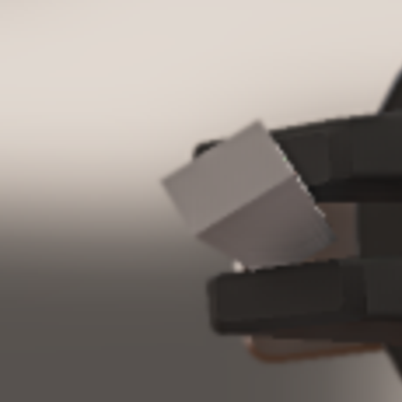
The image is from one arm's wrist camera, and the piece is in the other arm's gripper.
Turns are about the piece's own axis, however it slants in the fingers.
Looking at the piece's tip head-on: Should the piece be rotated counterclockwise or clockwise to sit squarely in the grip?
clockwise
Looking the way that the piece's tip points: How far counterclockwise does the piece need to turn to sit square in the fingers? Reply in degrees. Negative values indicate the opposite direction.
25
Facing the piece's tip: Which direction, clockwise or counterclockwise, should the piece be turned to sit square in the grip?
clockwise
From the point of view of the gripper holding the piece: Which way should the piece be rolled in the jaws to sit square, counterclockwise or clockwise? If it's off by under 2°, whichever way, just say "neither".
counterclockwise
